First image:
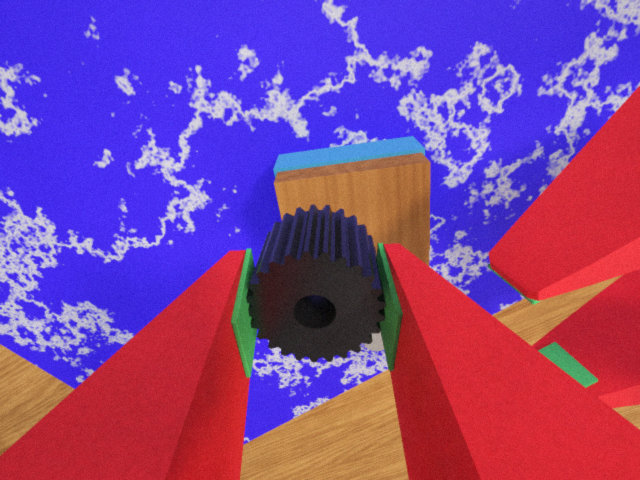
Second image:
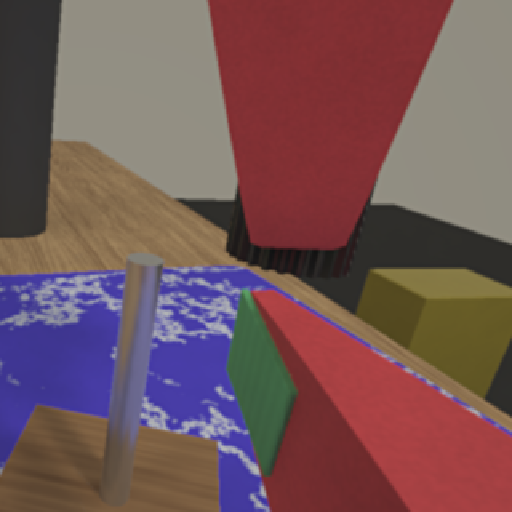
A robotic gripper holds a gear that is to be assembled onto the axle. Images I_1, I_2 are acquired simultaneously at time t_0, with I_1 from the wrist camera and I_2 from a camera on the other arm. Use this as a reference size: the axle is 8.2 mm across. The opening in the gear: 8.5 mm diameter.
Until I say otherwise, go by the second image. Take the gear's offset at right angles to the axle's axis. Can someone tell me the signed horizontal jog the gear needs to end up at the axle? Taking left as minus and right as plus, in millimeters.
-30 mm

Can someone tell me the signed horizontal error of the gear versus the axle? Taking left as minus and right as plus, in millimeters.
+30 mm

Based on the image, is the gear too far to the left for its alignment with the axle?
No

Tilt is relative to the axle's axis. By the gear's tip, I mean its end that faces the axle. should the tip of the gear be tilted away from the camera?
yes

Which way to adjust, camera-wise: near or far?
Near.

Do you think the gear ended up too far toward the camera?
No

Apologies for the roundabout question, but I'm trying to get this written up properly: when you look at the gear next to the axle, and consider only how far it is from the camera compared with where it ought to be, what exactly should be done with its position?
Move it closer to the camera
